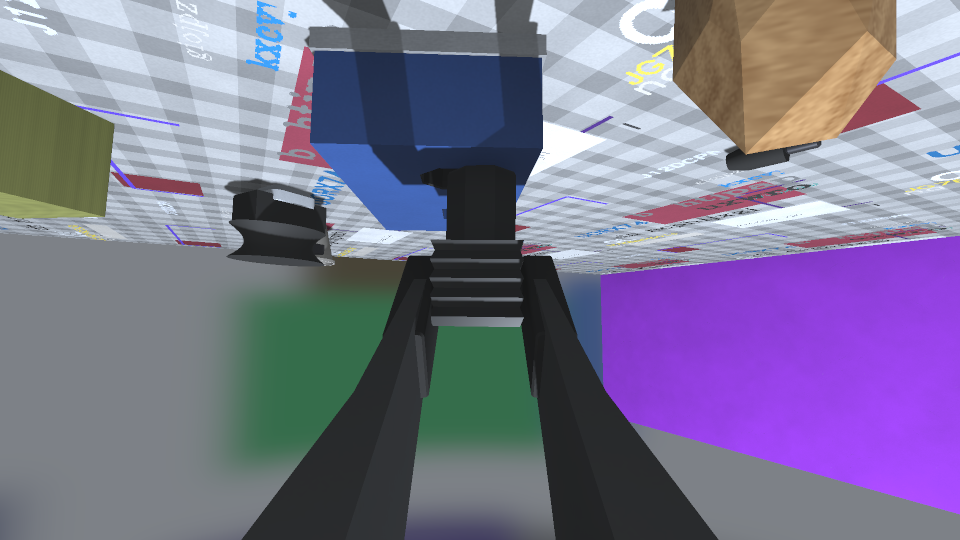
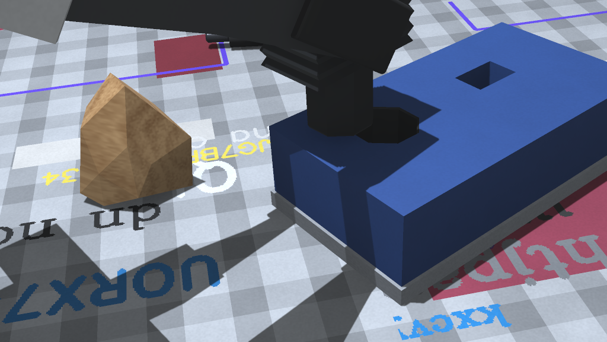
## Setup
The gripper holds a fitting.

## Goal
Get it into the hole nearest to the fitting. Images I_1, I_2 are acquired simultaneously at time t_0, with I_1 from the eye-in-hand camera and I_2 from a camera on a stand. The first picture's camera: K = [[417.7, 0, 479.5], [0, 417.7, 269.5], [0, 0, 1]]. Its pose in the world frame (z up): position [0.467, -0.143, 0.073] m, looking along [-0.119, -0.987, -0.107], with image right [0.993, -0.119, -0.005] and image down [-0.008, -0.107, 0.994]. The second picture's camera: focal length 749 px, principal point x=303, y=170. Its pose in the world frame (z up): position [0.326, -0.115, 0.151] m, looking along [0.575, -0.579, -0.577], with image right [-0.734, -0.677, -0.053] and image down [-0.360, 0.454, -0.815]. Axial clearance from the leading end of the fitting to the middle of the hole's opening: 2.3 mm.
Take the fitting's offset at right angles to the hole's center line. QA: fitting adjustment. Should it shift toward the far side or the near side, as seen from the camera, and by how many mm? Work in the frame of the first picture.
Far side, 10.2 mm

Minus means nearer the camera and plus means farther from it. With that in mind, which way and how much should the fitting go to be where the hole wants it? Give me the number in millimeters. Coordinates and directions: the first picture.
+10.2 mm
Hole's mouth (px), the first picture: x=454, y=179
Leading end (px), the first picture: x=482, y=176
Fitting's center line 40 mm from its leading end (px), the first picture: x=480, y=314
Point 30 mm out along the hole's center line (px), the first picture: x=452, y=274
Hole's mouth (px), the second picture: x=384, y=124
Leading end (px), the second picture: x=340, y=119
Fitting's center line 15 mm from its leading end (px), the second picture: x=338, y=75
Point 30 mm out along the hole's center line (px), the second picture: x=385, y=32
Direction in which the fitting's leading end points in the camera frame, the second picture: [0.05, 0.81, 0.58]
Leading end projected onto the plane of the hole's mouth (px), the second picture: x=340, y=125
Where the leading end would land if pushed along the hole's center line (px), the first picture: x=482, y=169

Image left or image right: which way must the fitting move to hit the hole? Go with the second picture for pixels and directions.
Image right
